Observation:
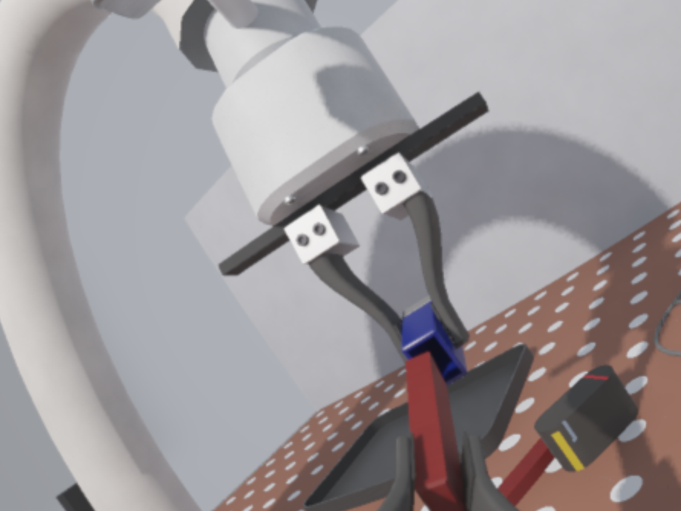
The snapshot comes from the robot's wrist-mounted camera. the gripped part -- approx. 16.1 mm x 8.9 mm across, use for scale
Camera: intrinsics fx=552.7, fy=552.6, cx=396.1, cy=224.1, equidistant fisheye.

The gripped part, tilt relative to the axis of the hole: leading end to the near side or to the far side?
near side
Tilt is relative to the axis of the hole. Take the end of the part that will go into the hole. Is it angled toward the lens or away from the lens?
Toward the lens
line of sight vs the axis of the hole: 30°
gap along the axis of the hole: 2.8 mm
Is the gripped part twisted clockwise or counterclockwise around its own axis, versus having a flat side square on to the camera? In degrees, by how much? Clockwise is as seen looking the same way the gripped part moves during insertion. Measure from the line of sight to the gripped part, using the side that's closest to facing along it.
counterclockwise, 17°
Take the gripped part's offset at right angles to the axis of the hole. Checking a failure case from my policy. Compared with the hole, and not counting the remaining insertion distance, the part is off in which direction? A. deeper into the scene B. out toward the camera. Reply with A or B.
A
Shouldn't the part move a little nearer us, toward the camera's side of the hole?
Yes
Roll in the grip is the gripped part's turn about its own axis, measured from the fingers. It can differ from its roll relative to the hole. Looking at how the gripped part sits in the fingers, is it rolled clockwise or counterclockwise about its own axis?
counterclockwise
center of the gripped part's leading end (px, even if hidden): (426, 372)
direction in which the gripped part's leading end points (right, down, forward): [-0.02, -0.31, 0.95]
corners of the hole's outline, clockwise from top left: (407, 351), (434, 335), (462, 372), (435, 388)
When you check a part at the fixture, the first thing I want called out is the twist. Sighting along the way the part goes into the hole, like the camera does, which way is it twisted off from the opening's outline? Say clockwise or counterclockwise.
clockwise
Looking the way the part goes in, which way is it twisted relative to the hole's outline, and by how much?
Clockwise, 10°
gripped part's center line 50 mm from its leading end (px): (438, 468)
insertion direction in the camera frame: [0.02, -0.27, 0.96]
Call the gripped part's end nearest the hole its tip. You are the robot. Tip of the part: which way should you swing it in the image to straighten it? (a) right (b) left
a
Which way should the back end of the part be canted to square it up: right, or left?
It should be canted left.
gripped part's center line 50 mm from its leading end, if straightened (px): (431, 463)
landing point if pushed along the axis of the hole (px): (425, 368)
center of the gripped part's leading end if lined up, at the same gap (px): (435, 366)
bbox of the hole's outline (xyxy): [407, 335, 462, 388]
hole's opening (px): (435, 362)
